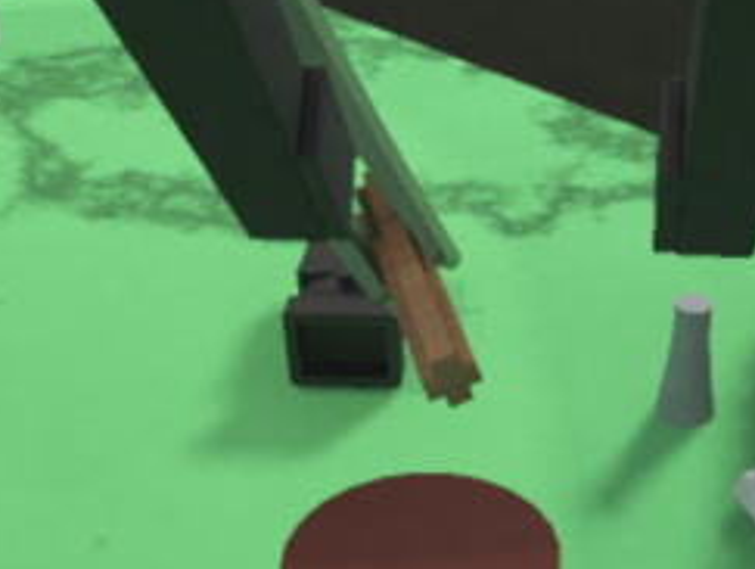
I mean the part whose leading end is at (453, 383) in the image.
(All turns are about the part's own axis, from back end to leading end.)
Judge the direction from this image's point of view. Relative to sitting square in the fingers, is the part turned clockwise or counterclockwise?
Clockwise
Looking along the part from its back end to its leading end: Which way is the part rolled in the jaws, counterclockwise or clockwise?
Counterclockwise
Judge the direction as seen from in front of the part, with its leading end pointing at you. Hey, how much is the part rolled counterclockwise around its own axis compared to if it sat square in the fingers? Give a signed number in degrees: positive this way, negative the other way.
-16
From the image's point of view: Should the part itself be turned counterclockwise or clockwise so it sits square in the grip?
Counterclockwise
